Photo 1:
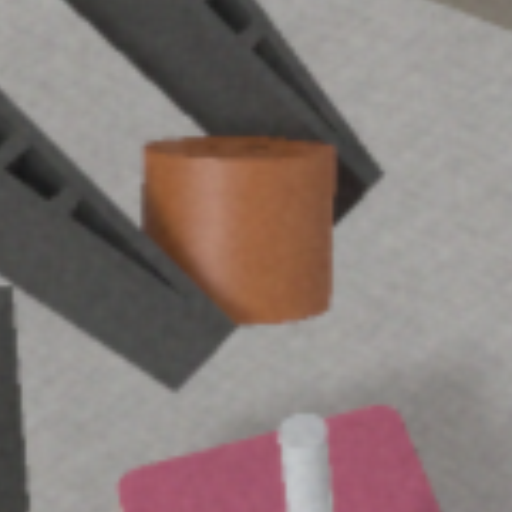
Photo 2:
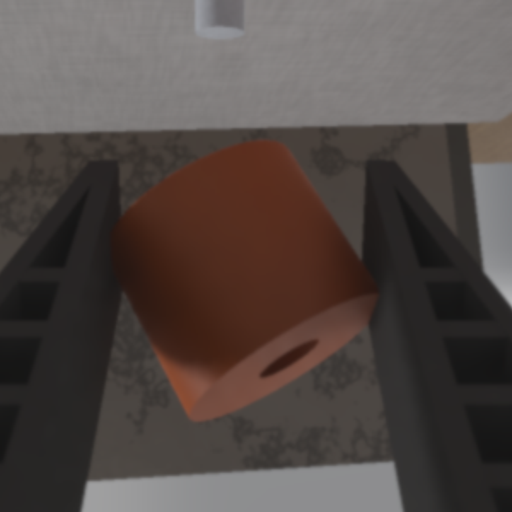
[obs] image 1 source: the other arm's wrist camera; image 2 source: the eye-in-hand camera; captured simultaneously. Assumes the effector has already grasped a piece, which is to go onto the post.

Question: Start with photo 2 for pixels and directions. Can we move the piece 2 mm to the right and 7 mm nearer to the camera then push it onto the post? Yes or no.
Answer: No. That move goes the wrong way. Swing the piece's tail end 29° to the left and 18° further from the camera, pivoting on its leading end. Shift the piece 2 mm to the right and 7 mm further from the camera. Then slide it straight on.
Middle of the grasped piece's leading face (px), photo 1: (236,305)
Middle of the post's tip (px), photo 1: (302,430)
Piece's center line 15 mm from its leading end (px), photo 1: (238,192)
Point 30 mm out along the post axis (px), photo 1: (287,276)
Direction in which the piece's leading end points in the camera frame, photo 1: [-0.02, 1.00, 0.10]
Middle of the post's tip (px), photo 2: (219,33)
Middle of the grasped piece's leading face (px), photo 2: (198,203)
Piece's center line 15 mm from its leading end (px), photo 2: (262,312)
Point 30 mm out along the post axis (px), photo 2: (218,267)
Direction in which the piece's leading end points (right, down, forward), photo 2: [-0.49, -0.75, 0.44]
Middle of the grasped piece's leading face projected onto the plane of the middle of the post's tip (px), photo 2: (200,18)
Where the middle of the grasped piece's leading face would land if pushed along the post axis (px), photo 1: (250,420)

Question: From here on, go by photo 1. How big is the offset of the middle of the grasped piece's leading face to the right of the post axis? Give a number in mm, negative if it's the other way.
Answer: -7

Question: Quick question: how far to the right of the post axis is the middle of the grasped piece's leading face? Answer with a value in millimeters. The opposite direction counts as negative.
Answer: -7

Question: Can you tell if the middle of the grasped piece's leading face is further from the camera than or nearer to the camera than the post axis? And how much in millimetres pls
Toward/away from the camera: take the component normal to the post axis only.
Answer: 3 mm further

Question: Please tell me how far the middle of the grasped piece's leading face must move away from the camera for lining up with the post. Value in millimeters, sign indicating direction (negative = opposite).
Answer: -3

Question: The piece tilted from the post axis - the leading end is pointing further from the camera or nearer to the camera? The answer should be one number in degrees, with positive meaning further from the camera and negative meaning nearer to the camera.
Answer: -33

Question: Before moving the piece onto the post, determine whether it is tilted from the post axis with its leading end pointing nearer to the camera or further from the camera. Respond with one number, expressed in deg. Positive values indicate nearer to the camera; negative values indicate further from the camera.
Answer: 33
